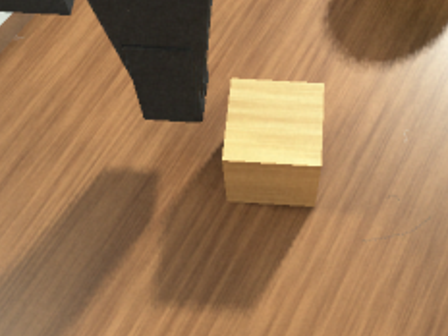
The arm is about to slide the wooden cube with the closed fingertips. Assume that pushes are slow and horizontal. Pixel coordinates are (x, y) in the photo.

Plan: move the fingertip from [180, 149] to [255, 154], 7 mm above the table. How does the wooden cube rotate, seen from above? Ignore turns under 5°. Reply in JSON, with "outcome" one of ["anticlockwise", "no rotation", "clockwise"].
{"outcome": "no rotation"}
